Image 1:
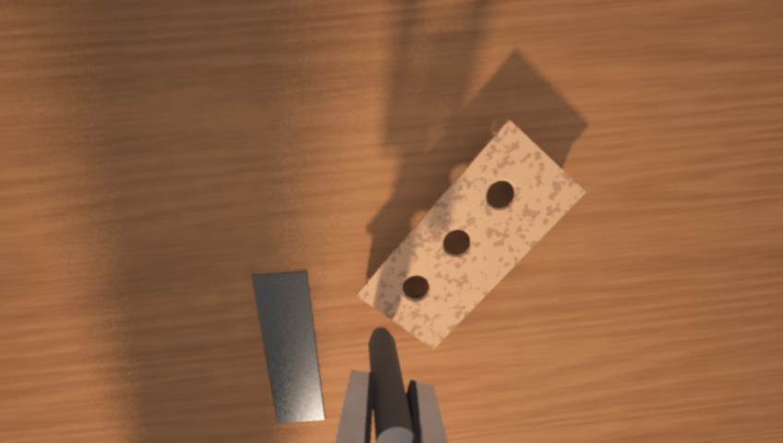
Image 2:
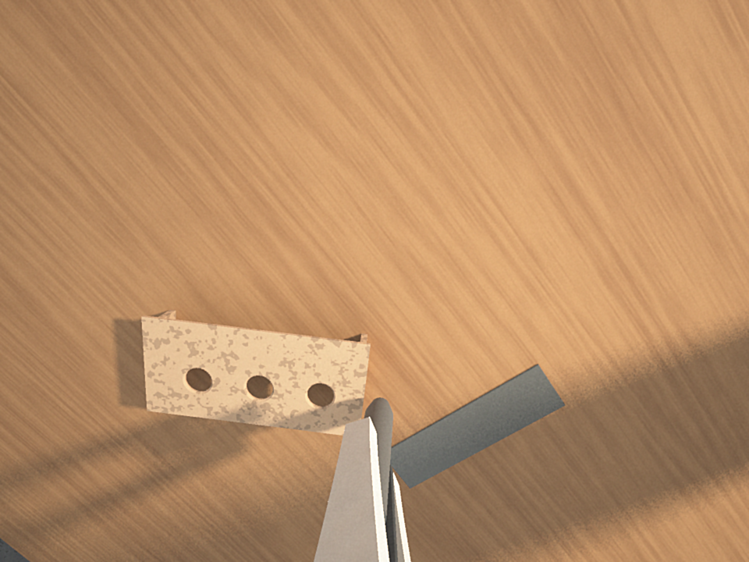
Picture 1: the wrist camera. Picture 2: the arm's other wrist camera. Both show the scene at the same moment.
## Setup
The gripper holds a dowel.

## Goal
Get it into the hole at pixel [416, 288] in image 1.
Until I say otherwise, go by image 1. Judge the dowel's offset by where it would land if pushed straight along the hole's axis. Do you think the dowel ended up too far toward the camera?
No

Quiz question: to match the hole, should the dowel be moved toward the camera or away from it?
Toward it

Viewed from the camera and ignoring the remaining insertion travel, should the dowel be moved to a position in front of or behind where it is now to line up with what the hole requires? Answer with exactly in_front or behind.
in_front

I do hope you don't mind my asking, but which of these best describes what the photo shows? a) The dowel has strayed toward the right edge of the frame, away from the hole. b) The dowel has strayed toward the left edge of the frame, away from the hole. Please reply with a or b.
b

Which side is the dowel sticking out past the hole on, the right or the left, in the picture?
left

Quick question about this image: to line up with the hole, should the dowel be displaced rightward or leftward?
It should be displaced rightward.

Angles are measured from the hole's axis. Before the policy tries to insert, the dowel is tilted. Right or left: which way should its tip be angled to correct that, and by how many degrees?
Right, 3 degrees

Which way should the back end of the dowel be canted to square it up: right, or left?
It should be canted left.
